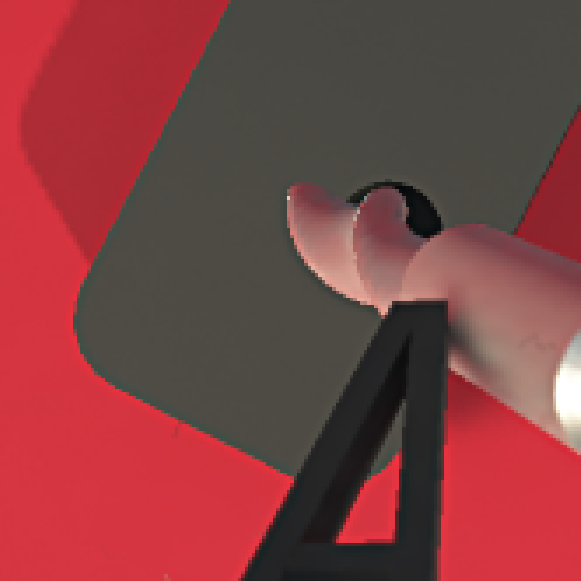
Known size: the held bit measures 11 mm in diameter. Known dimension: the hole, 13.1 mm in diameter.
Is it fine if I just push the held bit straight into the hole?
Not yet. Swing the held bit's tail end 19 degrees to the left and 7 degrees toward the top of the picture, pivoting on its leading end. Move the held bit 2.6 mm to the right and 1.6 mm toward the bottom of the picture. Then push it straight in.
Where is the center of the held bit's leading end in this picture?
[332, 221]
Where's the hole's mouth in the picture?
[388, 235]
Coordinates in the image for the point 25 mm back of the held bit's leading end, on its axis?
[395, 255]
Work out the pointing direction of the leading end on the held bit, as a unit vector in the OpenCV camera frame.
[-0.37, -0.12, 0.92]
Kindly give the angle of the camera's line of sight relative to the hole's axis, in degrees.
5
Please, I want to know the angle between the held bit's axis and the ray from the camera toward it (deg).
15
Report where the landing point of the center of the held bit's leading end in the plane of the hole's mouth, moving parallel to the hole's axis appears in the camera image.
[366, 222]
